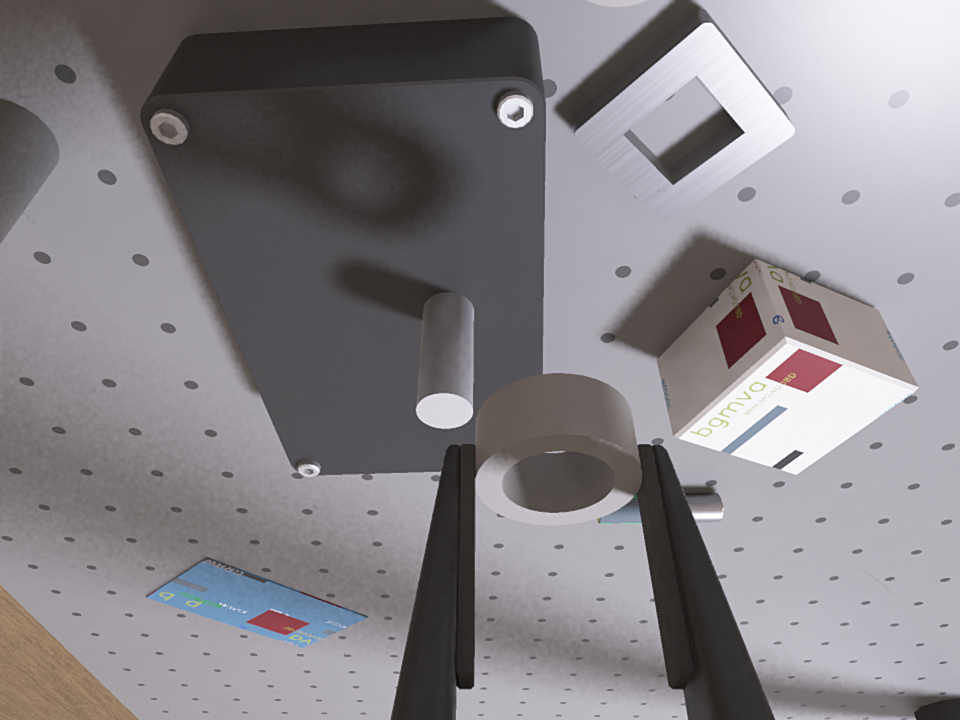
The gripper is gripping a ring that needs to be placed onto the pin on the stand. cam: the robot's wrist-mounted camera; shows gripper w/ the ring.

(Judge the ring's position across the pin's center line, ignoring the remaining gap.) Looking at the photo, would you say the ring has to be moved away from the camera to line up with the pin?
Yes

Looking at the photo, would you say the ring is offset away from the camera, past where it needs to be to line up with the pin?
No

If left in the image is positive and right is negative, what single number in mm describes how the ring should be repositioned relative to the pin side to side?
+20 mm

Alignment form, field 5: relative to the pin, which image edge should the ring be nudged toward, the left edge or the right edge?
Left edge
